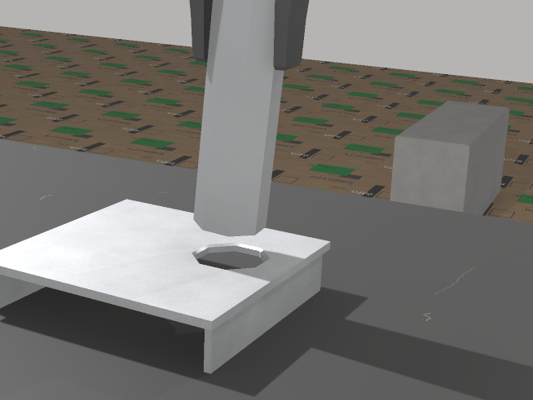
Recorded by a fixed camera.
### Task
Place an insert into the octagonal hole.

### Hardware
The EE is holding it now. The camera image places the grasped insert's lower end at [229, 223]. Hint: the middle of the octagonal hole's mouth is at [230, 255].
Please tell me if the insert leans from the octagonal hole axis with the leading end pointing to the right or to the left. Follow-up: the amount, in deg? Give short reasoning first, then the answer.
Leading end at [229, 223]
50 mm back along its center line: [241, 107]
If it were straight, that would be at [233, 105]
The difference has a component of 8.3 px to the right
At about 2.48 px/mm, that's 8.3 / 2.48 = 3.3 mm
Its top leans asin(3.3 / 50) = 4° that way, so its leading end points to the left
So: left, 4°
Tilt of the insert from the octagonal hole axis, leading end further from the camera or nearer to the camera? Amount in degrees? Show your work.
If it were straight, the insert would be seen about 72° from end-on
It's seen about 69° from end-on
Its top leans 72 - 69 = 3° nearer to the camera, so its leading end points further from the camera
So: further, 3°
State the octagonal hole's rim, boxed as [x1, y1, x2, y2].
[195, 243, 266, 268]
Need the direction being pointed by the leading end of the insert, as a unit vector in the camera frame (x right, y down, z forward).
[-0.11, 0.94, 0.33]
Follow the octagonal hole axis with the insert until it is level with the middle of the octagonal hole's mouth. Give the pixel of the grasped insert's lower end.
[228, 255]
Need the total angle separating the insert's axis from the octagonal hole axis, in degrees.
5°
